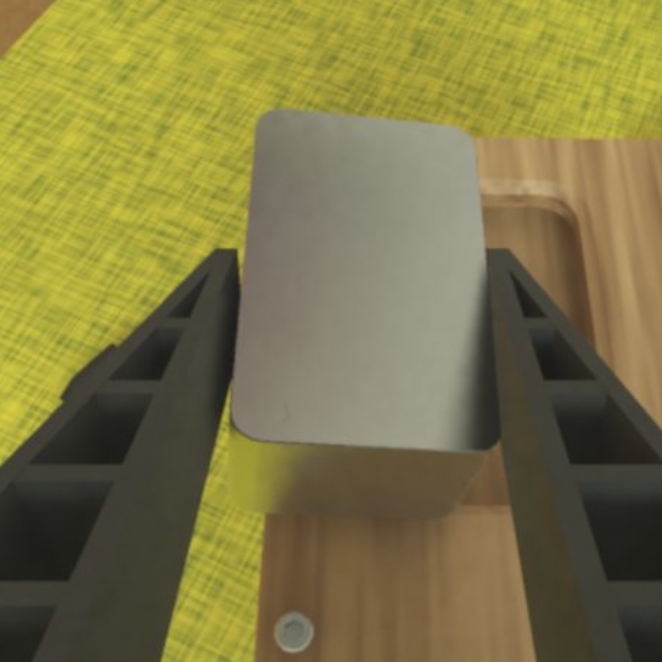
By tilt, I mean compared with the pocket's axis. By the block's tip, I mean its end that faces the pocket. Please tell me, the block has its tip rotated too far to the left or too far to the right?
Too far to the left.
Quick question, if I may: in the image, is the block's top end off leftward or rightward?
It is off 8° rightward.
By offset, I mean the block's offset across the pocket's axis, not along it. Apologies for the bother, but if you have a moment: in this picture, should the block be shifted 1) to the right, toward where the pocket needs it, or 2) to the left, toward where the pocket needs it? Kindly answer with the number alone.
1
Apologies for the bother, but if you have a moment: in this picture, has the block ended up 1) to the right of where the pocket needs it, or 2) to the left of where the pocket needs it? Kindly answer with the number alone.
2
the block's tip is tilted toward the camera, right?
yes
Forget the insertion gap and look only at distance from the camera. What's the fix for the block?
Move it away from the camera.
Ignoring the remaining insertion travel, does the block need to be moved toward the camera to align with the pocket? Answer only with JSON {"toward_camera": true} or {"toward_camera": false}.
{"toward_camera": false}
